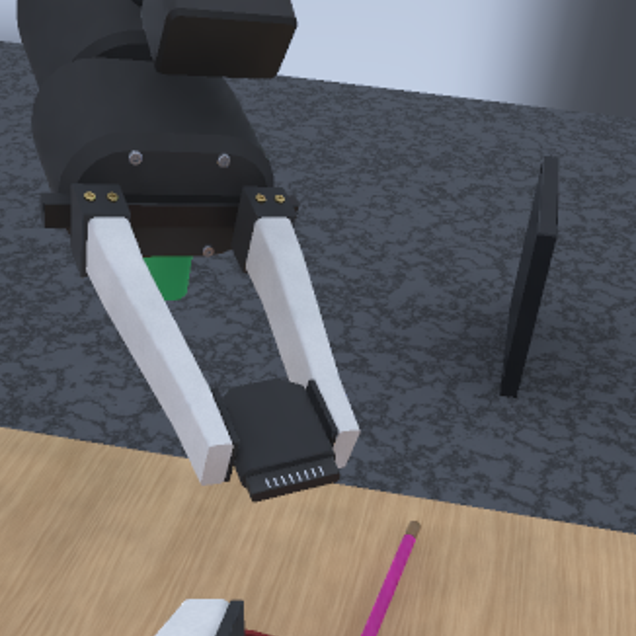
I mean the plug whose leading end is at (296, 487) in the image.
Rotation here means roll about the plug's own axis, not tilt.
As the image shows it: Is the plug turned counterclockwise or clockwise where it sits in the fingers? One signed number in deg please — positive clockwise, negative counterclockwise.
-10
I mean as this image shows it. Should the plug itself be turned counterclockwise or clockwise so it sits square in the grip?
Clockwise
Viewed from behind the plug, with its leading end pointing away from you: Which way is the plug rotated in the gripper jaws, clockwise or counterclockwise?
Clockwise
